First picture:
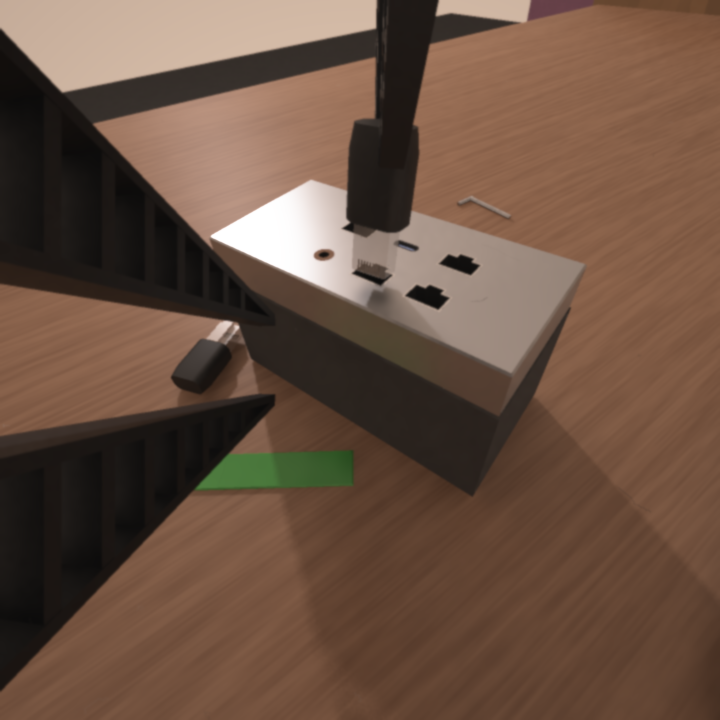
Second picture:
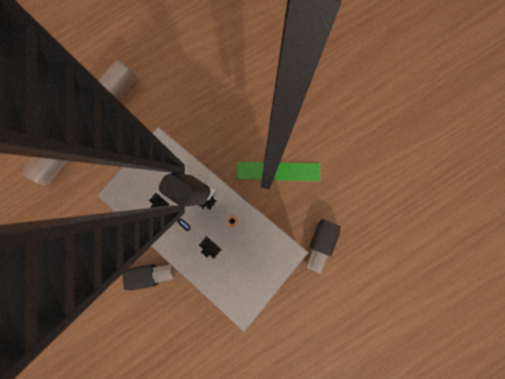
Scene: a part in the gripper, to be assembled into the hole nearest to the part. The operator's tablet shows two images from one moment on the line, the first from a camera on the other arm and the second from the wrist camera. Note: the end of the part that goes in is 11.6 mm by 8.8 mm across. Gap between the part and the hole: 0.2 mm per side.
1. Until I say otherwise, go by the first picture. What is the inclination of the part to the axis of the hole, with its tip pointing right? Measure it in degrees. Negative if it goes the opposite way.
-6
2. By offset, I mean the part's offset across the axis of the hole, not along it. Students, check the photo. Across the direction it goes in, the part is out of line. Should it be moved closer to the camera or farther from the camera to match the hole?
Farther
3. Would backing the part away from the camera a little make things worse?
No
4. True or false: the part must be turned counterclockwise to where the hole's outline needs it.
False
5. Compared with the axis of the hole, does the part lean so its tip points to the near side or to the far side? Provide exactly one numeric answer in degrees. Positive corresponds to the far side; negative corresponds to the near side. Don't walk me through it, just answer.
-9
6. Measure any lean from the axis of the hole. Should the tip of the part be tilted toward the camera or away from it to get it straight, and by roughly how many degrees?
Away from the camera, 9°
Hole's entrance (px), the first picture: (372, 274)
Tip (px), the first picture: (373, 270)
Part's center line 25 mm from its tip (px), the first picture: (380, 186)
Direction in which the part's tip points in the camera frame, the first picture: [-0.06, 0.78, 0.63]
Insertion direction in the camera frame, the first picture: [0.05, 0.68, 0.73]
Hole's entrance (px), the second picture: (206, 198)
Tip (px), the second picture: (204, 189)
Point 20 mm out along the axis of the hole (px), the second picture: (198, 194)
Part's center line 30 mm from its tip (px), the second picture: (183, 189)
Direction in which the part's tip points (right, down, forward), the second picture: [0.20, 0.00, 0.98]
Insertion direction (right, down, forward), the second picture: [0.08, 0.14, 0.99]
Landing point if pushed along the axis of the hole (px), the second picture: (205, 190)
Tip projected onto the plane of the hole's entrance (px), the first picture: (373, 283)
